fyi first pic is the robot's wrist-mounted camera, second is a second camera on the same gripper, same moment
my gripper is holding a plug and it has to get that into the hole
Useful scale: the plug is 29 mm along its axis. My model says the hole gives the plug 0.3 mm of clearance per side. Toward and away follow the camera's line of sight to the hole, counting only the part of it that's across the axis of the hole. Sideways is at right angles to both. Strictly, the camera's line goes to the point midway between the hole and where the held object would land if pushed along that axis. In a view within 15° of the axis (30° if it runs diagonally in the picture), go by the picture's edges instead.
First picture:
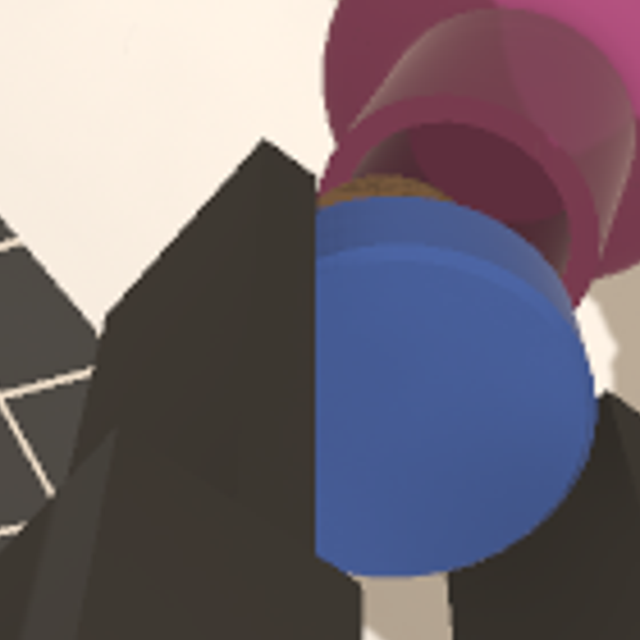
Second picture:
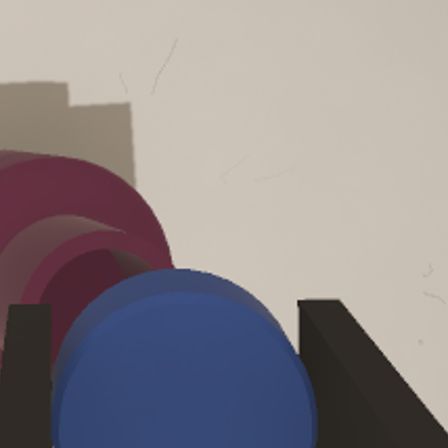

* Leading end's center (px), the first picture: (383, 261)
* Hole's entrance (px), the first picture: (454, 228)
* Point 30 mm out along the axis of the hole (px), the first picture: (380, 371)
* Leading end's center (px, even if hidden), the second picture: (160, 335)
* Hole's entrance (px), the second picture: (106, 325)
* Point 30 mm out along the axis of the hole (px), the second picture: (168, 368)
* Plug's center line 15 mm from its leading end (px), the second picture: (172, 379)
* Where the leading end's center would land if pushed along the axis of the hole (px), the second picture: (132, 317)
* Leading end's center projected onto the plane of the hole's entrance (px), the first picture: (417, 203)

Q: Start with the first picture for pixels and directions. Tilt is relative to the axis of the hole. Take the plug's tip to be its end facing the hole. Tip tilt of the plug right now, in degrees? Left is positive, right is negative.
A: +17°

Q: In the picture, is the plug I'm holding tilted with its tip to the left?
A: Yes

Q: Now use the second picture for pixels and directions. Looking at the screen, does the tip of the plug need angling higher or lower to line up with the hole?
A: Lower

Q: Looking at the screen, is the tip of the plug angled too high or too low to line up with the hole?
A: Too high

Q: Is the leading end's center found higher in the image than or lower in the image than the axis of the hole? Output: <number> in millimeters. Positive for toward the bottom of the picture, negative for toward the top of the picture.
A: -1.0

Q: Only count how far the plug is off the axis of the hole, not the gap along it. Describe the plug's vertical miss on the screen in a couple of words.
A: Too far up
